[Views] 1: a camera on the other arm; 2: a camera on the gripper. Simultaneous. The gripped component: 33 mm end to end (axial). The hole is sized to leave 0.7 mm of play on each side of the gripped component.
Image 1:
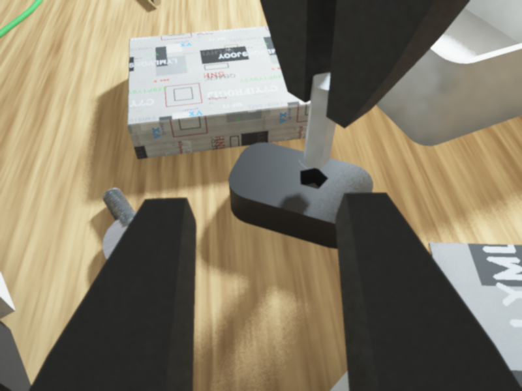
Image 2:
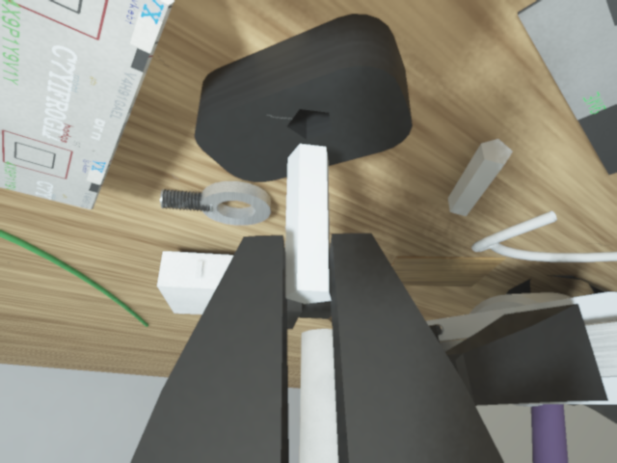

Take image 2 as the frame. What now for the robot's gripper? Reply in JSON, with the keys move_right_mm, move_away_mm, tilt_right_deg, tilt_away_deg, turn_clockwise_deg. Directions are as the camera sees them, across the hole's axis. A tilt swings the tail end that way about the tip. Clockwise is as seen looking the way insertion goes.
{"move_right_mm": 0.2, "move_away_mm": 0.2, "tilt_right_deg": 0, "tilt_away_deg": 0, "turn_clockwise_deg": 0}
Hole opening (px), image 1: (312, 177)
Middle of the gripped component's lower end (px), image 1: (315, 159)
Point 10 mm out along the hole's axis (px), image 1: (315, 159)
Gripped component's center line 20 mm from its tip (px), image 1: (322, 116)
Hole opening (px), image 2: (310, 124)
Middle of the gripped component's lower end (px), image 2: (309, 156)
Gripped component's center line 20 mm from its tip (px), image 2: (309, 235)
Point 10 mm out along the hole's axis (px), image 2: (310, 158)
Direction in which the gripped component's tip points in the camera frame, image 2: [0.01, -0.90, 0.43]
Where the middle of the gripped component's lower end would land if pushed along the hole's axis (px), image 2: (309, 123)
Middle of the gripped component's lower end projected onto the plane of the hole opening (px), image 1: (312, 177)
